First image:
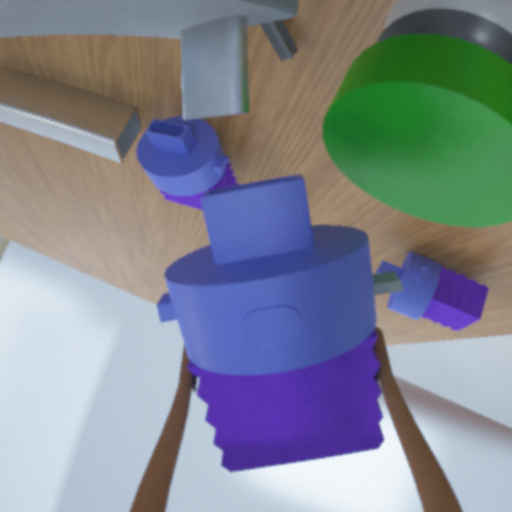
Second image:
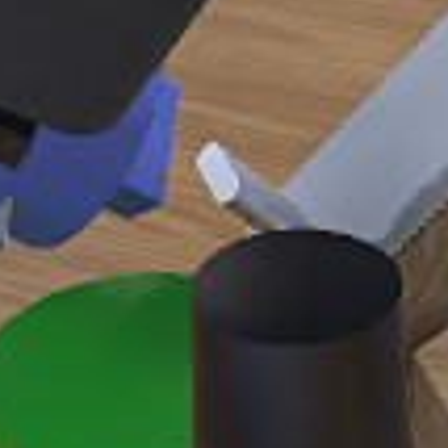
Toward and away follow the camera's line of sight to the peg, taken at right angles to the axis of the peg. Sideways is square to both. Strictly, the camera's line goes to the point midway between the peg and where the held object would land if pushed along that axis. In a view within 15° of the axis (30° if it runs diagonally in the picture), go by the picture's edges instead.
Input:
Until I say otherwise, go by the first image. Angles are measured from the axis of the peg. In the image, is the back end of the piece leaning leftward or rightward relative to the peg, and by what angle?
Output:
Rightward, 7.6°
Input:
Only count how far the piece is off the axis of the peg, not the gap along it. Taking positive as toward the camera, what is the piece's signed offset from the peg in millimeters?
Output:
+4.1 mm
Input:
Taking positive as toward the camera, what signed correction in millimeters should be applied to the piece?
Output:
-4.1 mm
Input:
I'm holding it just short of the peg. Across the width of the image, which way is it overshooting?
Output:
To the right.
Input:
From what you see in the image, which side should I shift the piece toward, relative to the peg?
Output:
The left
